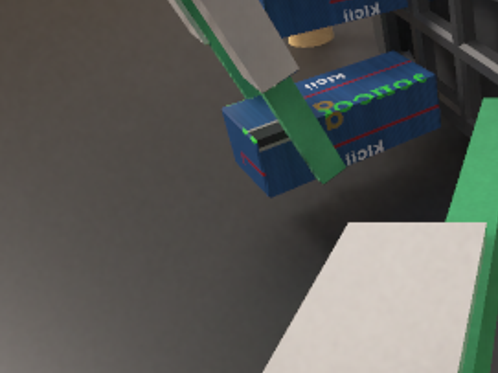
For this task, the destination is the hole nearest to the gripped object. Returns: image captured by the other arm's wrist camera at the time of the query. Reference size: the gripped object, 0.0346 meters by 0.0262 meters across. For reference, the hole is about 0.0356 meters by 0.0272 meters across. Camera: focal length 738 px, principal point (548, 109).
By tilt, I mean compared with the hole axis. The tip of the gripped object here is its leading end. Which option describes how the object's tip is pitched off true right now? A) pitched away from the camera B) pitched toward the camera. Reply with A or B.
A
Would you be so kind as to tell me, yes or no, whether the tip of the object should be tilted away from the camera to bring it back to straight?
No
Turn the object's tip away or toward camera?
toward
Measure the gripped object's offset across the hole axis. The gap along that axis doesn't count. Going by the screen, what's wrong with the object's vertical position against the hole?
It's low
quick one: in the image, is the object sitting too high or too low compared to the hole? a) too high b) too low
b
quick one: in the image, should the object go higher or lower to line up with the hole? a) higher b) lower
a
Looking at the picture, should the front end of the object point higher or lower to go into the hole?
lower
